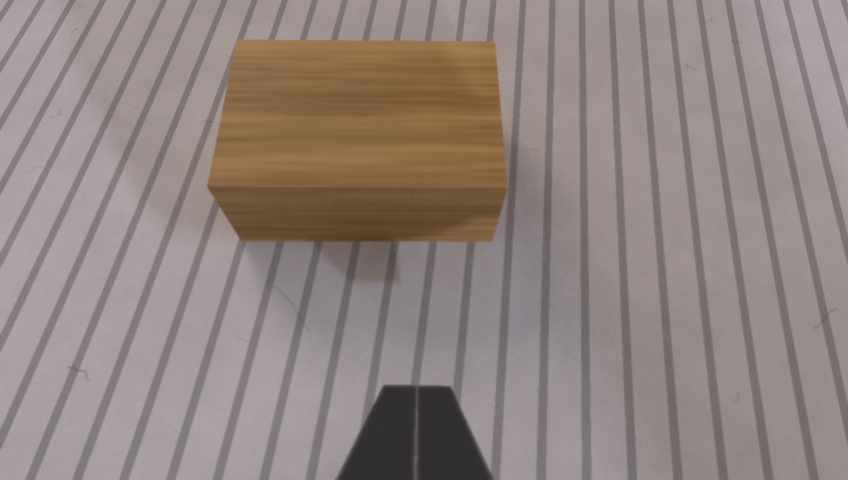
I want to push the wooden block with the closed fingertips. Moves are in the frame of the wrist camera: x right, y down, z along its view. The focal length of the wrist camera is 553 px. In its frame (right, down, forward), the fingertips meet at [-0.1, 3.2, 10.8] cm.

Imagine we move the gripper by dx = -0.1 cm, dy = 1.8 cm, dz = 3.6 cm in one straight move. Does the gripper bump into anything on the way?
Yes.

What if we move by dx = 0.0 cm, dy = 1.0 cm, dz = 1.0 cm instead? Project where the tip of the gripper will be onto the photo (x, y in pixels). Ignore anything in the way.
[417, 437]
